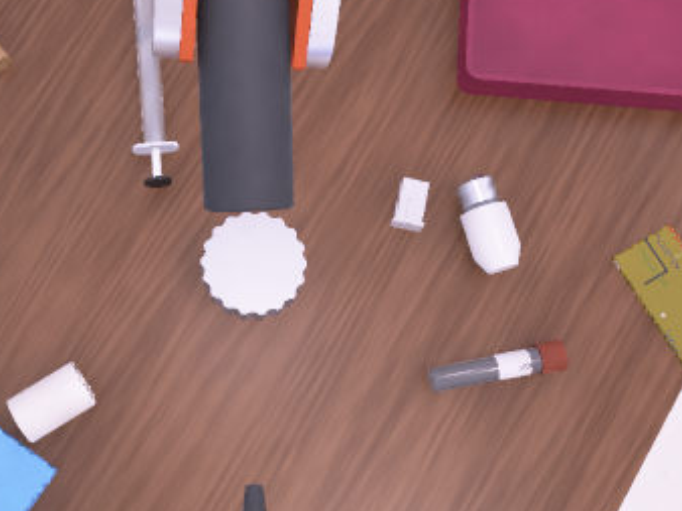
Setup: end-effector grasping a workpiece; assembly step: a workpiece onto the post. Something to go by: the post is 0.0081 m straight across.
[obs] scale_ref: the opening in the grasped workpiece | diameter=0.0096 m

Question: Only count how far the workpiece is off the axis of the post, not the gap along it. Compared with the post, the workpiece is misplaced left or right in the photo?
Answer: Left
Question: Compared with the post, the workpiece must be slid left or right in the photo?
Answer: Right
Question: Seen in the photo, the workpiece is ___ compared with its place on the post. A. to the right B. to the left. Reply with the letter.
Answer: B
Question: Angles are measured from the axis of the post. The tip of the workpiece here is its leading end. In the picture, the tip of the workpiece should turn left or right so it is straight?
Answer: left
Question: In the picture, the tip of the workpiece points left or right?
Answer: right
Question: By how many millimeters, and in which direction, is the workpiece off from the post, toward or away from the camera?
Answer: 3 mm away from the camera
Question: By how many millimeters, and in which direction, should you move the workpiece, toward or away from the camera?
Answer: 3 mm toward the camera
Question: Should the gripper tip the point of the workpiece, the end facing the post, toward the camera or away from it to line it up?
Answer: Toward the camera
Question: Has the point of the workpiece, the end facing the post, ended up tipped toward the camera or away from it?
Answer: Away from it
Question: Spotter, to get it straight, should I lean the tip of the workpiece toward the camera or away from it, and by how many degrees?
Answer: Toward the camera, 9°
